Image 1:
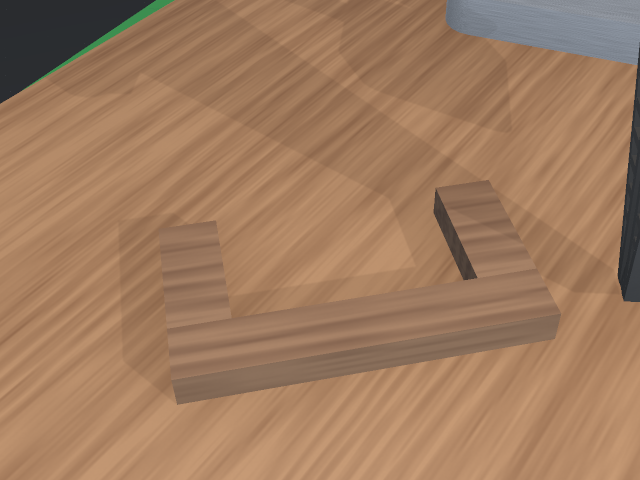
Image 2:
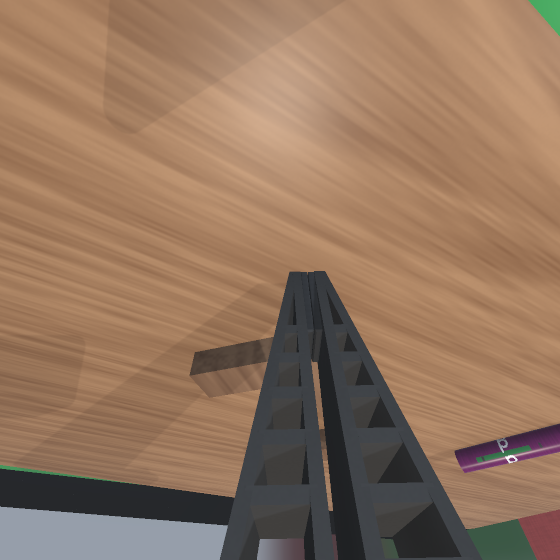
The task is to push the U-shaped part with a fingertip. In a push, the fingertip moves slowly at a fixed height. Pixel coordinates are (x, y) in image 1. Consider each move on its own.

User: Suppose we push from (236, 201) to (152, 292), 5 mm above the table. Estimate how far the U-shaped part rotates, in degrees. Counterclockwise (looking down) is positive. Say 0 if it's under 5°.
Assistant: 24

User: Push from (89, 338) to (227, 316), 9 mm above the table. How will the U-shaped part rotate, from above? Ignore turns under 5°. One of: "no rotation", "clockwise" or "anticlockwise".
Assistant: no rotation

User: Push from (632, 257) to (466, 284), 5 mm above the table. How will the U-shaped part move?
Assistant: It slides along with almost no turn.
